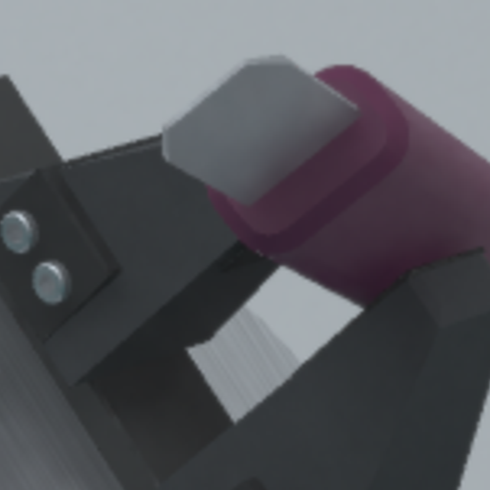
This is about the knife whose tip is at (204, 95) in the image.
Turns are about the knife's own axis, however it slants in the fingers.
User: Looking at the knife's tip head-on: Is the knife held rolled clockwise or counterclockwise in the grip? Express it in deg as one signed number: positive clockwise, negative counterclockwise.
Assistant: -5

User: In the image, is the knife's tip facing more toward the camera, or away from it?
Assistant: Toward
